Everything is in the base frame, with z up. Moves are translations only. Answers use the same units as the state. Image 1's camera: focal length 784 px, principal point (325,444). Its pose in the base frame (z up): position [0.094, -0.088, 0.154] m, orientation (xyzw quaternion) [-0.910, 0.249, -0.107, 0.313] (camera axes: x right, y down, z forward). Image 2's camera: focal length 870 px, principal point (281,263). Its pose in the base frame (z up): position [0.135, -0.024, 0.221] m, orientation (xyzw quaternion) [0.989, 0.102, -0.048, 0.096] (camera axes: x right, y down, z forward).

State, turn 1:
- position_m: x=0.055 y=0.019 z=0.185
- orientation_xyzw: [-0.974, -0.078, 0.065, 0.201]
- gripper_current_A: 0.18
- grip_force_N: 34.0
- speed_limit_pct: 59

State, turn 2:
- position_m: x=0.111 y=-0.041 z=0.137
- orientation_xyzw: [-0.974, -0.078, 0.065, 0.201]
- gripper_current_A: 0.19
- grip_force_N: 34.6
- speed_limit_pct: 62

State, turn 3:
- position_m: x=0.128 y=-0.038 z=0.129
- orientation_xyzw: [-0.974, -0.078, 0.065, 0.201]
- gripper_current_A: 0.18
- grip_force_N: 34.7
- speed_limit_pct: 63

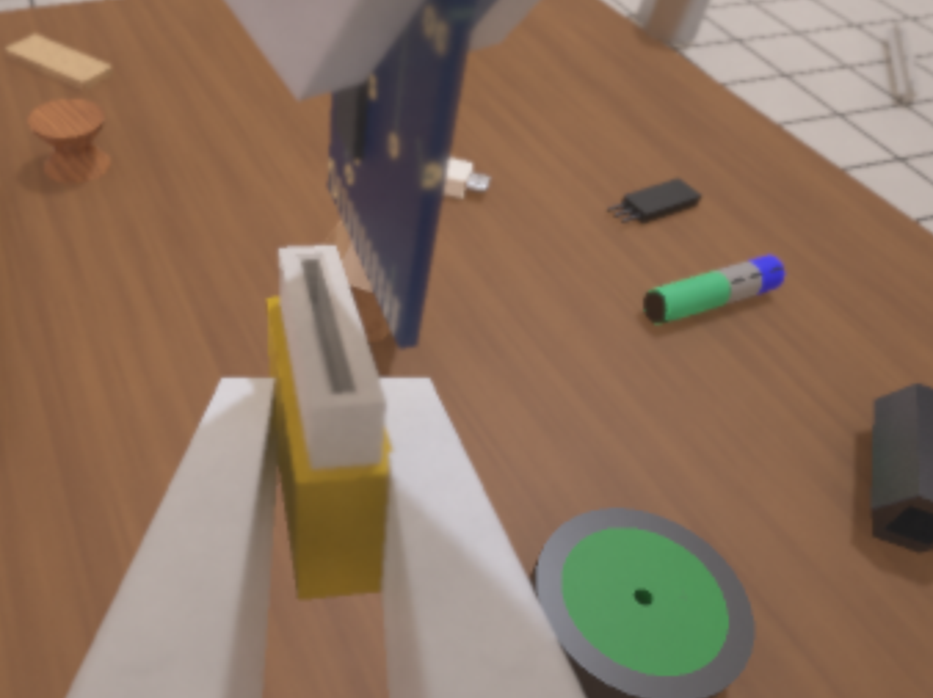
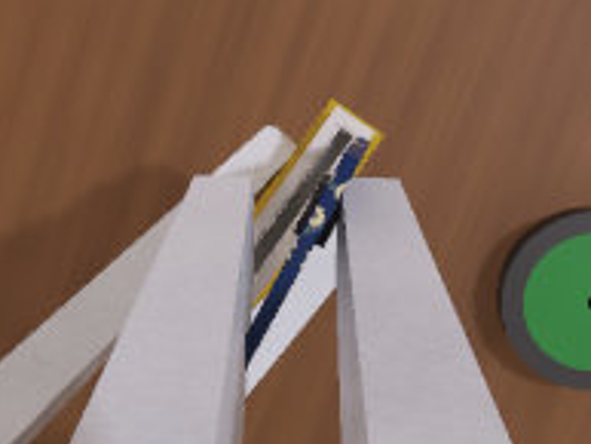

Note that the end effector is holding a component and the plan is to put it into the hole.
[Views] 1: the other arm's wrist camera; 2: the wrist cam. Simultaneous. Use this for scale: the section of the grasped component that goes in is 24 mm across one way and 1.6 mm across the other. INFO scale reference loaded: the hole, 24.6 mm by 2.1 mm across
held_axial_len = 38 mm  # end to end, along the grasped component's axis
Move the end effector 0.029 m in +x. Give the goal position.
x=0.157 y=-0.038 z=0.129
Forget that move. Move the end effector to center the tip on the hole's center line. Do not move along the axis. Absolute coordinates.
x=0.124 y=-0.036 z=0.129
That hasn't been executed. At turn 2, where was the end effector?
x=0.111 y=-0.041 z=0.137
